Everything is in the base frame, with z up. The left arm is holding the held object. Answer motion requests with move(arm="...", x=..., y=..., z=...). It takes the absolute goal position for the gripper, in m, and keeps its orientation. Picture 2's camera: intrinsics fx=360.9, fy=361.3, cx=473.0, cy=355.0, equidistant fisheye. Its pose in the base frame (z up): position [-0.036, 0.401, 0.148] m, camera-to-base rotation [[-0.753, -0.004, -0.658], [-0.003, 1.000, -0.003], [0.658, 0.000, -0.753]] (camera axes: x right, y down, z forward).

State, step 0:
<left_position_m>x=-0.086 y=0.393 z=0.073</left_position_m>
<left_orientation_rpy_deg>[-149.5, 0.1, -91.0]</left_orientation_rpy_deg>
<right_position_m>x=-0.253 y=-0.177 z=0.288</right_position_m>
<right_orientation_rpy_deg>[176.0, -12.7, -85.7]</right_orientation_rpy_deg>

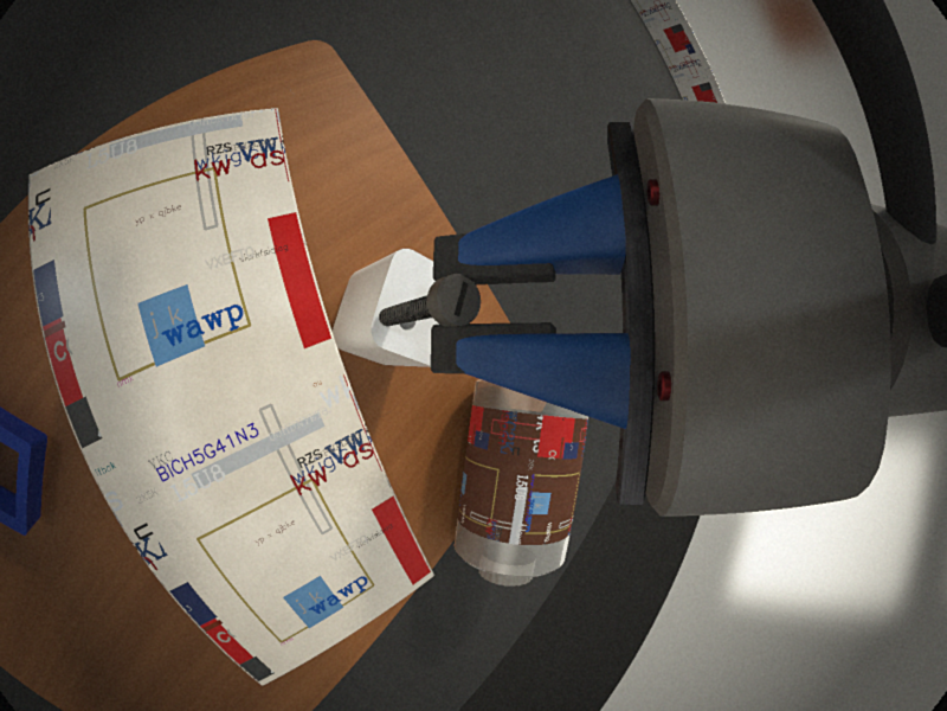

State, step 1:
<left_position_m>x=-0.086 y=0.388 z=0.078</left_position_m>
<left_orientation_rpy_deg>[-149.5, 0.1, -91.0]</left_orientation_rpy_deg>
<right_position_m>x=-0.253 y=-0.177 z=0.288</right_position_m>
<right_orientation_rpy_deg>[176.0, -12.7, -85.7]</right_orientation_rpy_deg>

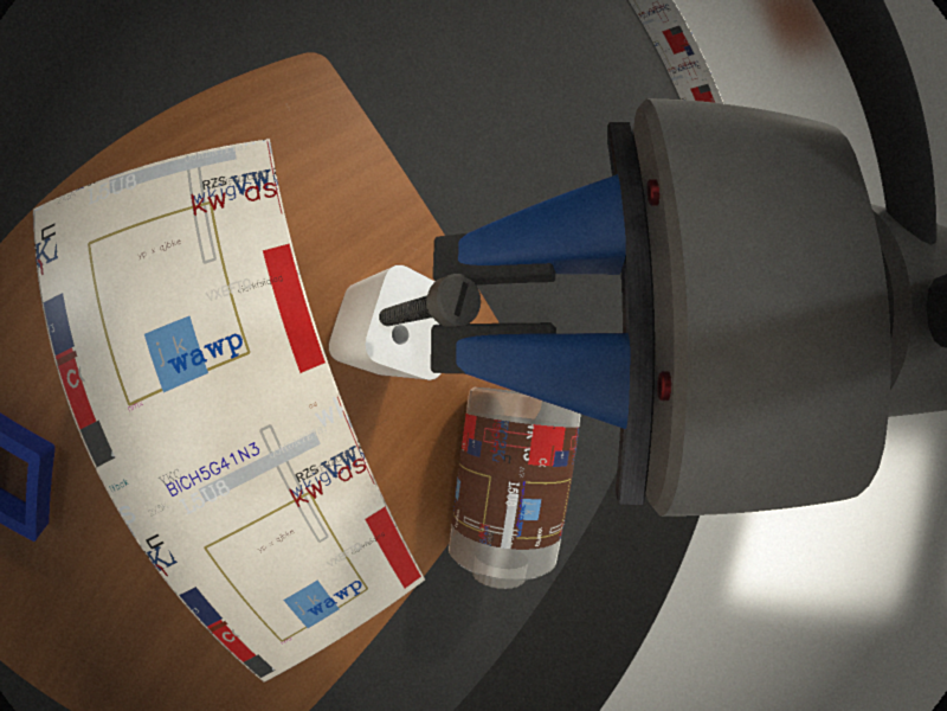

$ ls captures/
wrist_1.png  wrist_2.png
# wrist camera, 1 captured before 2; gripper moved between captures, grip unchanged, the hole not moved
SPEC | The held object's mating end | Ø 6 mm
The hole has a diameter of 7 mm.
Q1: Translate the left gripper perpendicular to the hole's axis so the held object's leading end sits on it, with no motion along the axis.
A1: move(arm="left", x=-0.095, y=0.393, z=0.078)
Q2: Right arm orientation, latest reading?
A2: [176.0, -12.7, -85.7]
